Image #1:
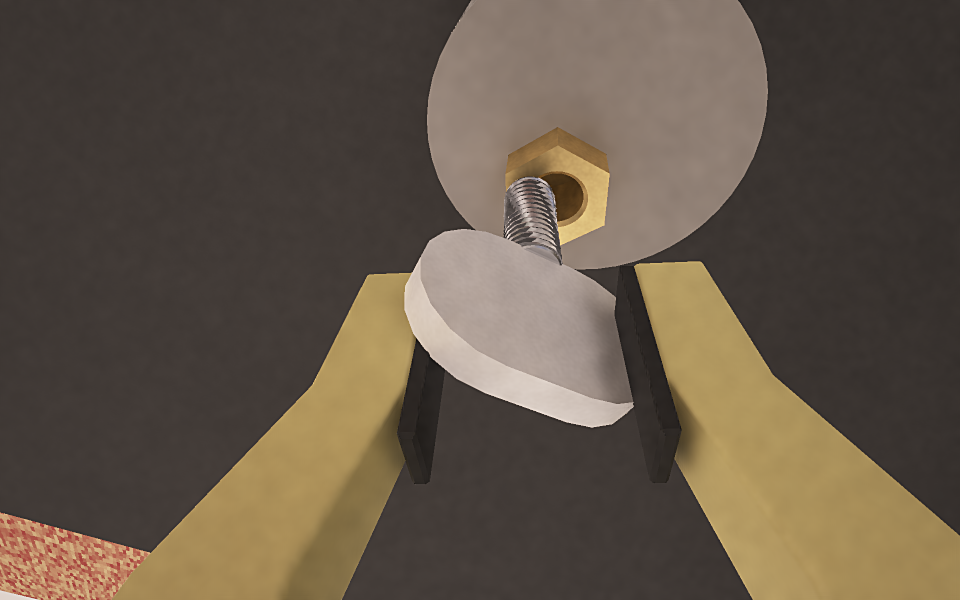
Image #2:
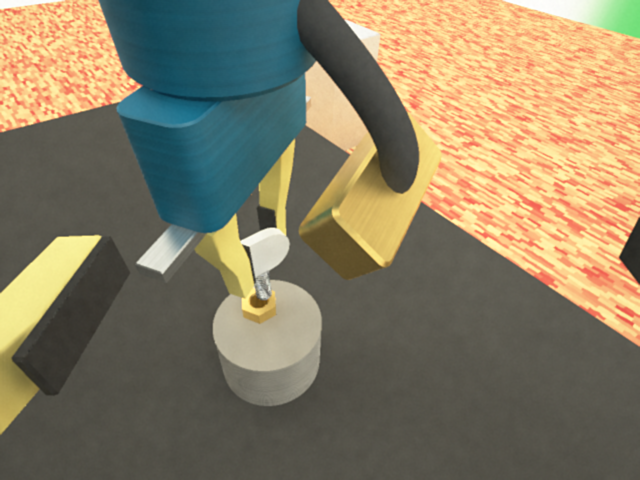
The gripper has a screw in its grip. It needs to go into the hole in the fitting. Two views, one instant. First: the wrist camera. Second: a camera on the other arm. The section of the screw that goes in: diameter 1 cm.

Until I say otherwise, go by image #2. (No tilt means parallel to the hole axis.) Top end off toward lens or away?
toward
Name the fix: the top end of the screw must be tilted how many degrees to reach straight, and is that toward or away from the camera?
2.5 degrees away from the camera
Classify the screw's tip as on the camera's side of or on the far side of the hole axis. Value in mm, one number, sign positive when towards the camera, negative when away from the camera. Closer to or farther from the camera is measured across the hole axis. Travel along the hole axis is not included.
-3.9
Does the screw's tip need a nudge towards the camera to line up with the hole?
Yes
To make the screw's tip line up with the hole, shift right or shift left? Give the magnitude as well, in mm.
3.5 mm left
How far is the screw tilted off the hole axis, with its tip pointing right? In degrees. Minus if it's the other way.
2.1
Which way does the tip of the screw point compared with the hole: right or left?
Right
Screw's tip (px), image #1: (529, 198)
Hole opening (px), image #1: (556, 200)
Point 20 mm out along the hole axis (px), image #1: (556, 259)
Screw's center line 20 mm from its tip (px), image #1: (531, 257)
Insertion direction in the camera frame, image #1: [0.10, -0.64, 0.76]
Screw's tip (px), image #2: (263, 293)
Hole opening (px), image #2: (258, 300)
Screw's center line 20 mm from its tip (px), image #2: (260, 273)
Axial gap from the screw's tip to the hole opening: 0.4 mm
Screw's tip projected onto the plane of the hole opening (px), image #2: (264, 294)
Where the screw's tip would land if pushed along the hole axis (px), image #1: (529, 197)
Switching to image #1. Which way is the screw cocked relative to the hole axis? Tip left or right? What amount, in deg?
3.2 deg left
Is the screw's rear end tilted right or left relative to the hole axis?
Right
